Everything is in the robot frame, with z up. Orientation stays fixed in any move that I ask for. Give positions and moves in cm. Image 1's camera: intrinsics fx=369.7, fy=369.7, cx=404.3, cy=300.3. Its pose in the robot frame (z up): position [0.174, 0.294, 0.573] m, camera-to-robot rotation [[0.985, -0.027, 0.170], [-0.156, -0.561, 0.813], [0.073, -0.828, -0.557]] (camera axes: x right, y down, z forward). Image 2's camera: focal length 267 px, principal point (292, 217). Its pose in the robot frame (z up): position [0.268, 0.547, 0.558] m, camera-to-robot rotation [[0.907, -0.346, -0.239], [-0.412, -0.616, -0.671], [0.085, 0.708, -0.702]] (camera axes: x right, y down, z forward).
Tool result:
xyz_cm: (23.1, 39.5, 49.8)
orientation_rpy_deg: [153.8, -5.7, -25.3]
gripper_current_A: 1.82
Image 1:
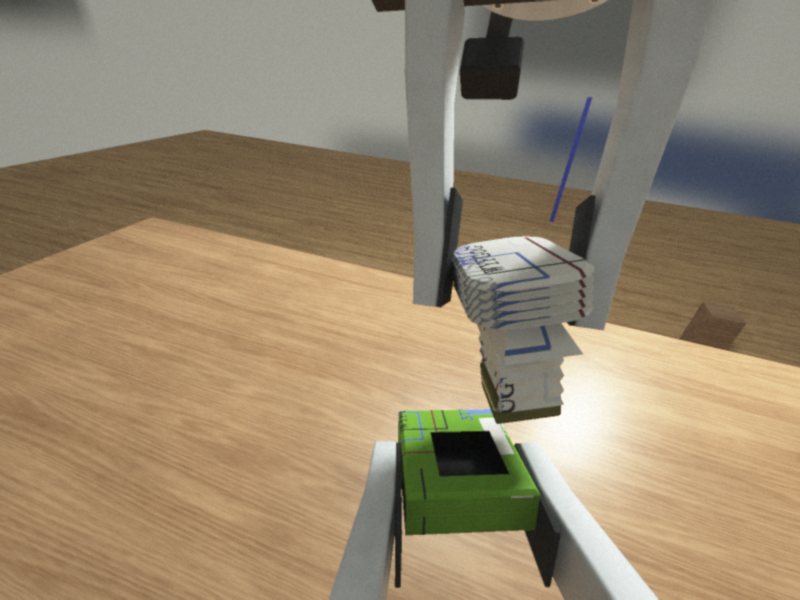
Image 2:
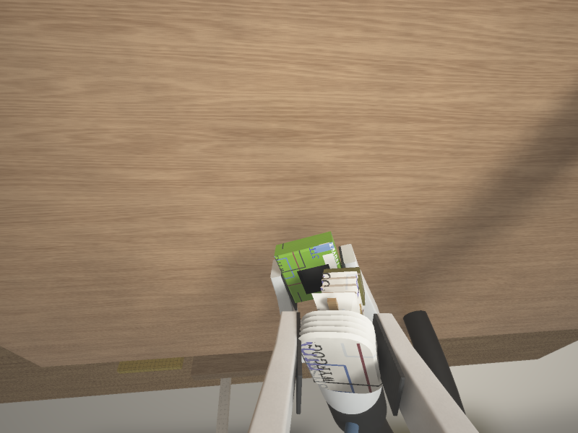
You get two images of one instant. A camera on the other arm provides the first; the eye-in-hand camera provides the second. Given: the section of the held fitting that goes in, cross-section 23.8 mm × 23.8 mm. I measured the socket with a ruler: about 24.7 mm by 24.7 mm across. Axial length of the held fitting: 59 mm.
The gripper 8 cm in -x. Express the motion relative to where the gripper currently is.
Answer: (-8.0, 0.0, 0.0)
